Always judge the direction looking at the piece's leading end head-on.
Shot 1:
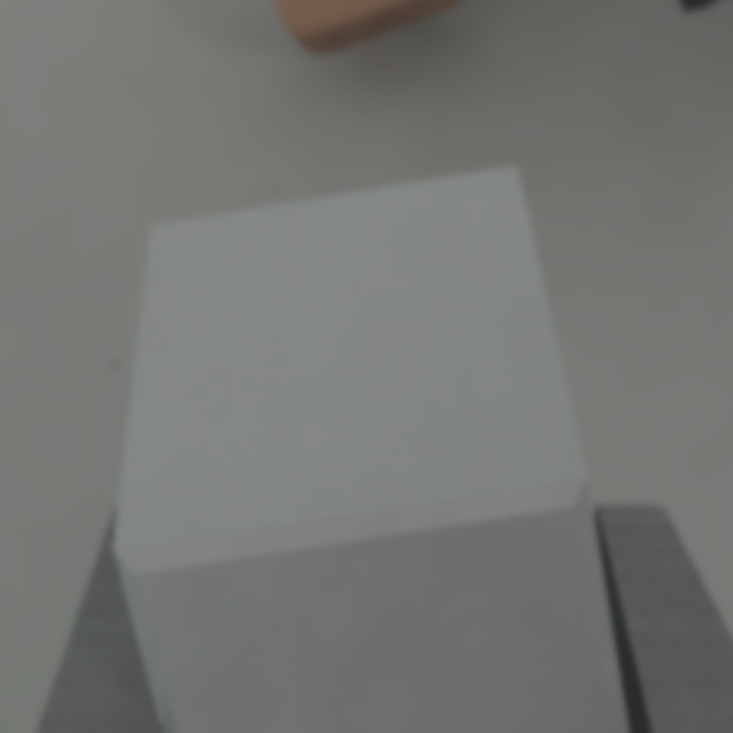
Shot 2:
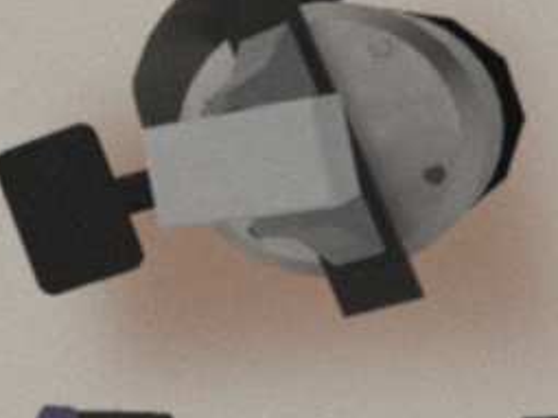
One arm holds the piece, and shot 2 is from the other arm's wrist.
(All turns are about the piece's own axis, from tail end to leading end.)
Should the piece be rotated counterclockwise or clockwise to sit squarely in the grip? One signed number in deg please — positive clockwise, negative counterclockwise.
-11
